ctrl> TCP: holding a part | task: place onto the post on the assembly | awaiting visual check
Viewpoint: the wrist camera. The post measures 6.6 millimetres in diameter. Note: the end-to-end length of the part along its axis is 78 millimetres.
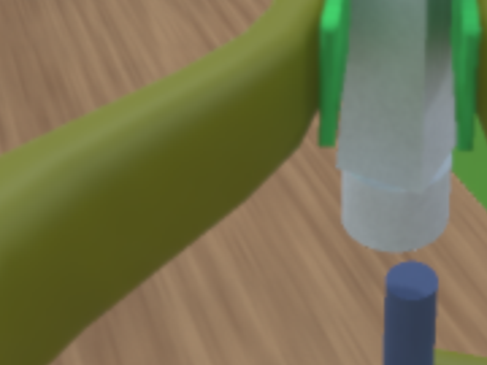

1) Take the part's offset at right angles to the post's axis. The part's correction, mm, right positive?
2.4 mm
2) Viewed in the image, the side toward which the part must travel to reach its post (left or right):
Right
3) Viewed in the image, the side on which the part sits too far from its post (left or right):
Left
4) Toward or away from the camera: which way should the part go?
Away from the camera
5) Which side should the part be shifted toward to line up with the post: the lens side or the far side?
the far side
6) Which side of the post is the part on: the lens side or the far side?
the lens side
